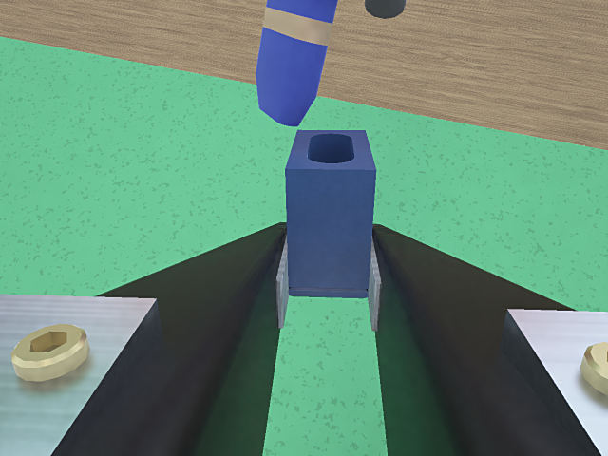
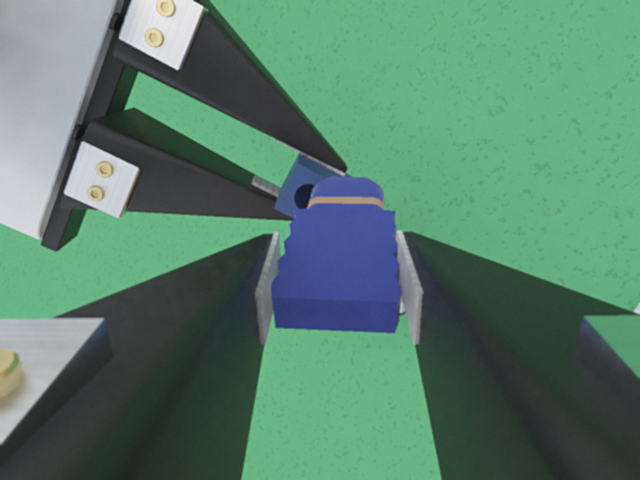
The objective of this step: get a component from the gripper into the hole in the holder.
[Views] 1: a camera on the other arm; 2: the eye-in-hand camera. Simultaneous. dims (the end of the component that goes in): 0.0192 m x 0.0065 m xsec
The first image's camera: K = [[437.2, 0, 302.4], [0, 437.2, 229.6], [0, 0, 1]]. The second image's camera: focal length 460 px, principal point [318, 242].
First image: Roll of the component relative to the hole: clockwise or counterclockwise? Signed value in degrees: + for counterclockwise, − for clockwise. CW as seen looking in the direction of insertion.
+30
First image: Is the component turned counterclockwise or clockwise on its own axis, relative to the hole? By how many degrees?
30 deg counterclockwise
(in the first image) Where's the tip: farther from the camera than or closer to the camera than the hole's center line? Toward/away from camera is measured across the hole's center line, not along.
farther
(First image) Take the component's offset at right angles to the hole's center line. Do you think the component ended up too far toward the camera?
No
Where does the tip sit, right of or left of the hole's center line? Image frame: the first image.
left
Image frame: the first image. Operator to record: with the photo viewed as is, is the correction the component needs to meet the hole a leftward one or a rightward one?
Rightward
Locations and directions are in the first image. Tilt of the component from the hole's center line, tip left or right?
left
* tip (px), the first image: [278, 116]
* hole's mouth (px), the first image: [330, 146]
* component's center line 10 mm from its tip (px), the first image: [288, 62]
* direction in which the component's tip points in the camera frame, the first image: [-0.21, 0.87, 0.44]
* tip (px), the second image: [348, 184]
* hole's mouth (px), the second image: [327, 208]
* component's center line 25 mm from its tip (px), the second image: [343, 229]
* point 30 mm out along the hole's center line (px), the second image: [329, 244]
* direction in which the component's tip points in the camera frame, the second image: [0.10, -0.53, 0.84]
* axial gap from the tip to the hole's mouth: 5.7 mm
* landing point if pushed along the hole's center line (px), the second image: [347, 179]
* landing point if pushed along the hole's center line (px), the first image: [279, 145]
